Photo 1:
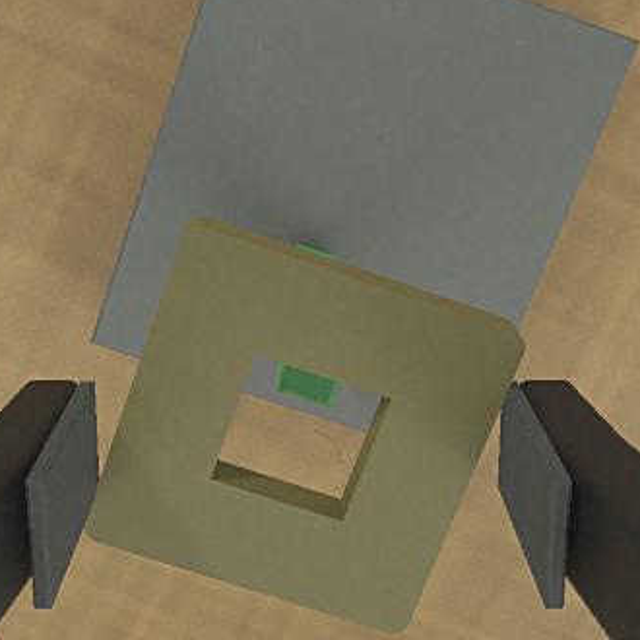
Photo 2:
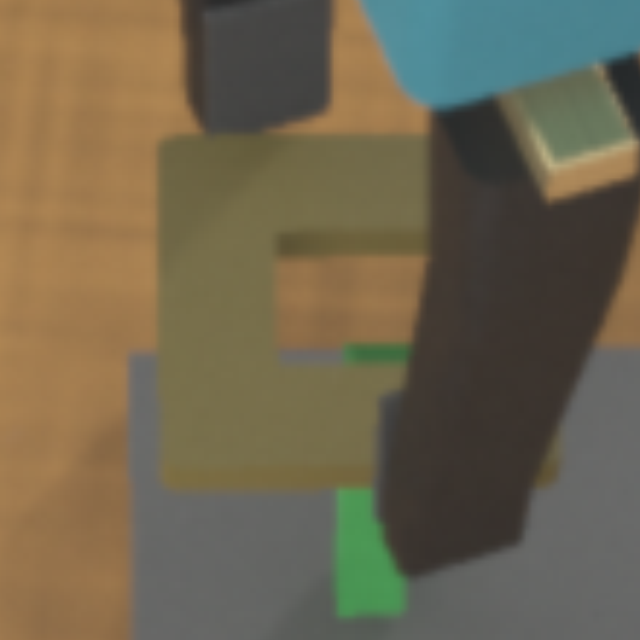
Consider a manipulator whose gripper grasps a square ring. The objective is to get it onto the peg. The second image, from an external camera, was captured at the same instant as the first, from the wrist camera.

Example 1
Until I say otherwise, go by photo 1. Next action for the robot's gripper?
It's lined up and straight, so slide it straight on.
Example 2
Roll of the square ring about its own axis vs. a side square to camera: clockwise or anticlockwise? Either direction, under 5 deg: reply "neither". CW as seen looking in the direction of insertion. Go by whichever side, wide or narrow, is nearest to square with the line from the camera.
clockwise
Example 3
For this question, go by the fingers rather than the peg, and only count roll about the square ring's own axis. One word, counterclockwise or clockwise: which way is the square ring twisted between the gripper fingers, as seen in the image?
clockwise
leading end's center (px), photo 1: (300, 420)
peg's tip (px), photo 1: (314, 377)
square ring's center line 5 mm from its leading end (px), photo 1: (300, 437)
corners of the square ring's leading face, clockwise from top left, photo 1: (191, 210), (520, 322), (398, 610), (89, 513)
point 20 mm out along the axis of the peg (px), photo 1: (316, 442)
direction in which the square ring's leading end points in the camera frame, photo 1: [0.00, -0.20, 0.98]
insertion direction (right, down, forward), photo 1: [0.00, -0.21, 0.98]
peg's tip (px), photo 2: (380, 367)
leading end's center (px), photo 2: (355, 323)
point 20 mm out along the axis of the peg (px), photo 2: (384, 277)
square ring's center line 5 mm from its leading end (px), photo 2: (356, 300)
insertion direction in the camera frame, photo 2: [-0.04, 0.50, 0.87]
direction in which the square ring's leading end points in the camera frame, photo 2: [-0.04, 0.50, 0.87]
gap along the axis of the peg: 0.008 m
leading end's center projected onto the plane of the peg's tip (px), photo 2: (353, 360)
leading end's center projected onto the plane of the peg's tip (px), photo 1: (300, 394)
